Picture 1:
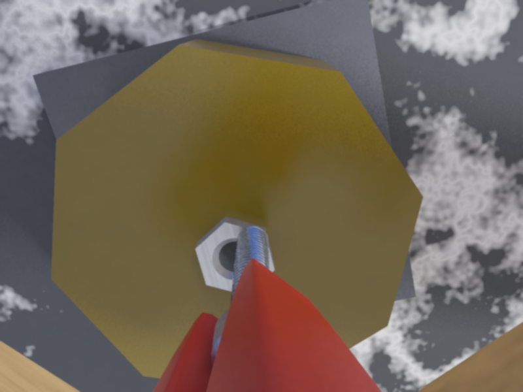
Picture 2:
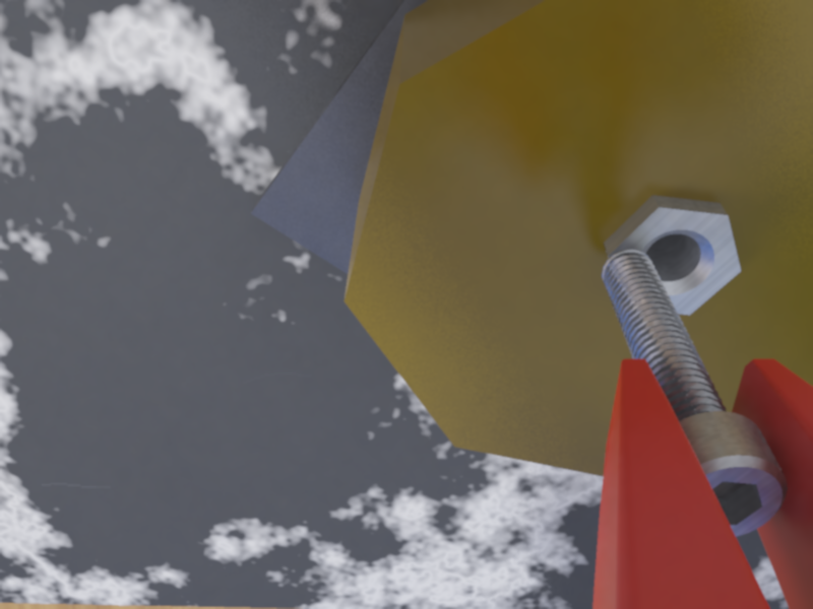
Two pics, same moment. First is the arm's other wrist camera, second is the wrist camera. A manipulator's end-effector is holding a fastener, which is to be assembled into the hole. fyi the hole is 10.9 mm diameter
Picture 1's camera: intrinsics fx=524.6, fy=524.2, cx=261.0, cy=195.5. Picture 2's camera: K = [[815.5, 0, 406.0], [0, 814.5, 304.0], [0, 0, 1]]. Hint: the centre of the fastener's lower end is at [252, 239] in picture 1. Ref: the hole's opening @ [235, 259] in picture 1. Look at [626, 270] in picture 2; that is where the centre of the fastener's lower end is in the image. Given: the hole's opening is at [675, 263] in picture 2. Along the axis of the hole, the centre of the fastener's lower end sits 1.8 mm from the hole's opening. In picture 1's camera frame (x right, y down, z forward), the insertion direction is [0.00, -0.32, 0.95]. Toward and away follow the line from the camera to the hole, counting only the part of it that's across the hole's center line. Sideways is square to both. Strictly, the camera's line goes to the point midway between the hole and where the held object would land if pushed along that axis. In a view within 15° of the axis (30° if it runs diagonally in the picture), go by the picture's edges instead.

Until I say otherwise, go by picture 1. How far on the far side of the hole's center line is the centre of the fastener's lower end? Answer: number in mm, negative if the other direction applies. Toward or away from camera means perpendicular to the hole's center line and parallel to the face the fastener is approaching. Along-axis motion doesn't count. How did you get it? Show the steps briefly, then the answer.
Picture 1: tip at [252, 239], hole at [235, 259]
Picture 2: tip at [626, 270], hole at [675, 263]
Let g be the gap along the axis, d the offset away from picture 1's camera, and s the offset to the right in picture 1
s ≈ 5.1 mm
In picture 1 it looks -6.7 mm out along the axis: 0.43 g + 0.9 d - 0.03 s = -6.7
In picture 2 it looks -2.6 mm out along the axis: 0.57 g - 0.06 d - 0.82 s = -2.6
Solving: g = 1.9 mm, d = -8.2 mm
Answer: -8.2
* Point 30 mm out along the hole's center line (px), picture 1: [230, 308]
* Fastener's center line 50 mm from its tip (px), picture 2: [706, 452]
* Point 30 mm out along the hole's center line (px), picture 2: [721, 358]
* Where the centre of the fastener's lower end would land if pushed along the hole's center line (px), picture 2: [625, 265]
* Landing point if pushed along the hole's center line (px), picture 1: [252, 237]

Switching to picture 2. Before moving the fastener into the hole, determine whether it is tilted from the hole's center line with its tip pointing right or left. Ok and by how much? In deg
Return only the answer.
Left, 1 deg

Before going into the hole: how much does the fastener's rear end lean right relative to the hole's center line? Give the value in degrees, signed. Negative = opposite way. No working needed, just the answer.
1

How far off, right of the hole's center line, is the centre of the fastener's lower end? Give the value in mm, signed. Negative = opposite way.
-8.7

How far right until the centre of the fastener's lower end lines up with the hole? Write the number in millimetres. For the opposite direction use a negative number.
8.7
